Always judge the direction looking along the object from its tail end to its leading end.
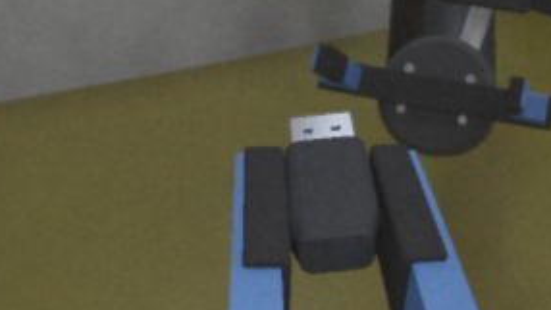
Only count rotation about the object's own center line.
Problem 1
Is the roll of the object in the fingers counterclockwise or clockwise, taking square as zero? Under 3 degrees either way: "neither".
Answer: counterclockwise

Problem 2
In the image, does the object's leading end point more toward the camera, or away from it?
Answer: away
